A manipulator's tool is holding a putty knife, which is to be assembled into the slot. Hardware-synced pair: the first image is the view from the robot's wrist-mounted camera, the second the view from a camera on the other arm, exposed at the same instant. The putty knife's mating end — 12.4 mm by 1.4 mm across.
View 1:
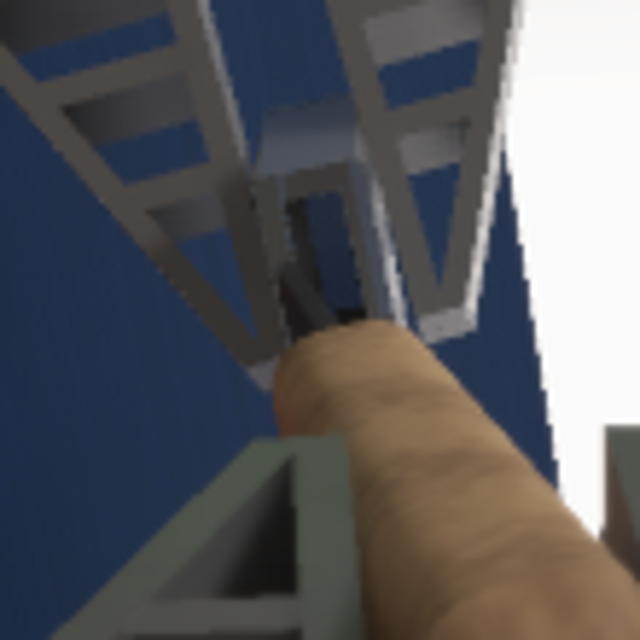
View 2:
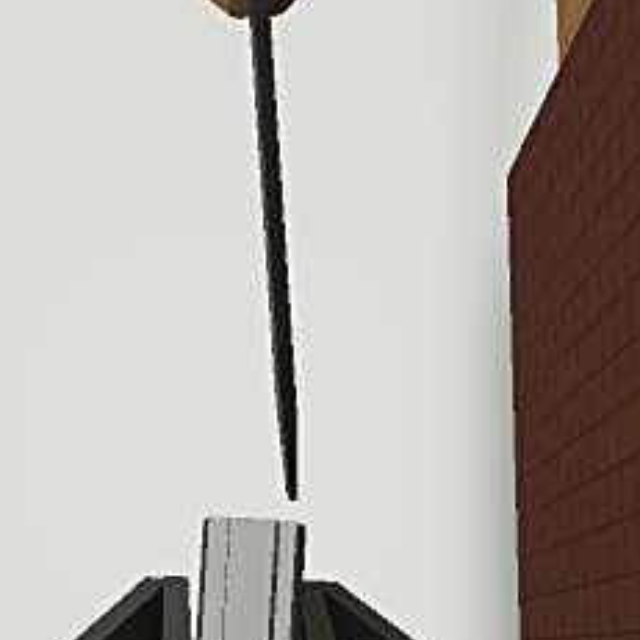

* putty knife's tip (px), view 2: (292, 497)

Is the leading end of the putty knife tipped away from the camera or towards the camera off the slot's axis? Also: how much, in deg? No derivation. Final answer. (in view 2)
4° away

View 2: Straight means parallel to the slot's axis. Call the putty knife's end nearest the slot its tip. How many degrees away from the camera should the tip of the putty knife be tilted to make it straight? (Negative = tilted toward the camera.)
-4°
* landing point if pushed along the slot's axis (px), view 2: (290, 521)
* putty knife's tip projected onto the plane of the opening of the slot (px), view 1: (293, 324)
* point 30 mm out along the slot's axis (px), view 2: (274, 178)
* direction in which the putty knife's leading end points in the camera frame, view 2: [0.07, 1.00, 0.03]
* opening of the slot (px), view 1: (332, 295)
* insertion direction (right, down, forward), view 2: [-0.06, 1.00, -0.04]

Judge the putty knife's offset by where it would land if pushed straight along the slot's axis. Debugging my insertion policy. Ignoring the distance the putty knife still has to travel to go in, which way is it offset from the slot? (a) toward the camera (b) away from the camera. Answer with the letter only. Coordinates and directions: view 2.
b
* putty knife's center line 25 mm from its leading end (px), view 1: (329, 391)

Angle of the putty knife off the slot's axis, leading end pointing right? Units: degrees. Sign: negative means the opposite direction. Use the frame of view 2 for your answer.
7

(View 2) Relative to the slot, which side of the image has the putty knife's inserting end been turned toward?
Right
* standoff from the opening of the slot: 2.1 mm
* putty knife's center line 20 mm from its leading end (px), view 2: (276, 270)
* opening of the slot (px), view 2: (253, 519)
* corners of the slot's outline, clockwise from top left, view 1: (283, 201), (339, 189), (381, 387), (325, 399)
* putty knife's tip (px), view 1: (292, 331)

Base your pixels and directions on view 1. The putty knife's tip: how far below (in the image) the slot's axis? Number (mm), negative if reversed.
2.2
